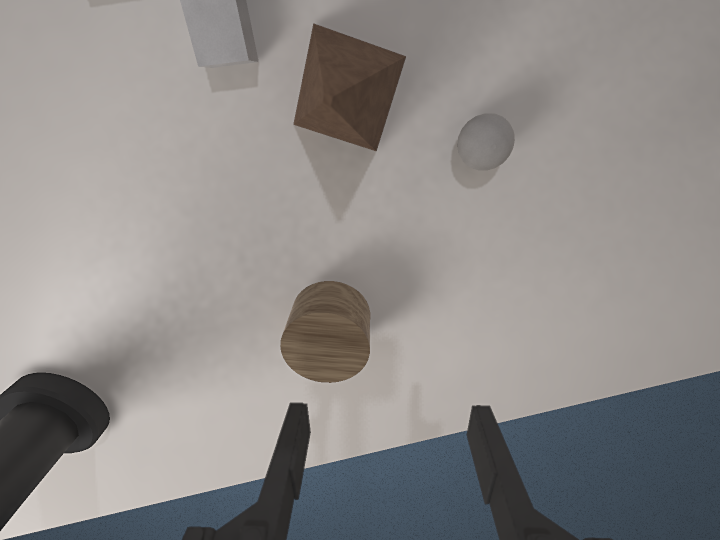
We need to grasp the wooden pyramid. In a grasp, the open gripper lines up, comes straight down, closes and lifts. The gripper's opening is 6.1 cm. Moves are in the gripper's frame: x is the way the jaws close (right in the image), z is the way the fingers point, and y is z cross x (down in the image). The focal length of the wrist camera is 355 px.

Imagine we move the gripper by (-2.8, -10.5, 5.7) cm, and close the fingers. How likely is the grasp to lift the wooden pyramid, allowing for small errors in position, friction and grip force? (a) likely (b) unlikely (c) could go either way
a

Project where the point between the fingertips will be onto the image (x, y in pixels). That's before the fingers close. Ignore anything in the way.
(316, 109)

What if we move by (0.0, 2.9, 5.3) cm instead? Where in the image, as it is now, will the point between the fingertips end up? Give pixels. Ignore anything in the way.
(383, 375)

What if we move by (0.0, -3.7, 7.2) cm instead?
(384, 252)

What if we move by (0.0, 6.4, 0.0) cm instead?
(385, 513)

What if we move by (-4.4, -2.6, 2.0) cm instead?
(278, 331)

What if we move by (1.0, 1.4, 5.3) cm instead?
(402, 353)

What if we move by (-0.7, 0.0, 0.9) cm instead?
(370, 401)

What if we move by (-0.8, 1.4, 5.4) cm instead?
(369, 353)

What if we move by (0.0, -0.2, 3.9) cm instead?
(385, 347)
